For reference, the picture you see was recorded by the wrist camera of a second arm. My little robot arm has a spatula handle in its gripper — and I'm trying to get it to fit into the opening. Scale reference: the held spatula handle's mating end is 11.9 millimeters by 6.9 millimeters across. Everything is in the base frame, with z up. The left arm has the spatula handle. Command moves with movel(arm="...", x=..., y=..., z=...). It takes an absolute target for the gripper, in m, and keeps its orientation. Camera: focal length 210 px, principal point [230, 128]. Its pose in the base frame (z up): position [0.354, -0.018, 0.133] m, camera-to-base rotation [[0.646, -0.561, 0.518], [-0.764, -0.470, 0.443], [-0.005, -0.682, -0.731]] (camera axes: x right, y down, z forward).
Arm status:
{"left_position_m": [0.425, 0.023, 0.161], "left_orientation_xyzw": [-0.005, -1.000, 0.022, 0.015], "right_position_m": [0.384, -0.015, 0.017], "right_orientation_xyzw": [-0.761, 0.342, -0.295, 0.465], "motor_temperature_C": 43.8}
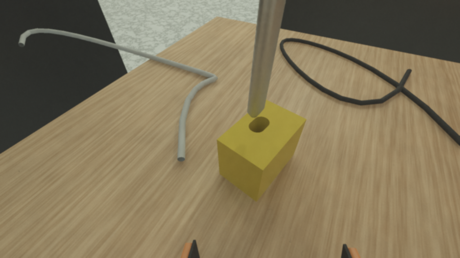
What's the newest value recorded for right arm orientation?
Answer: [-0.761, 0.342, -0.295, 0.465]
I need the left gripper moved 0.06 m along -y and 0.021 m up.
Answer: movel(arm="left", x=0.425, y=-0.037, z=0.182)
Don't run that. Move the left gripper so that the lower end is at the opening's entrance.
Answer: movel(arm="left", x=0.429, y=0.022, z=0.150)
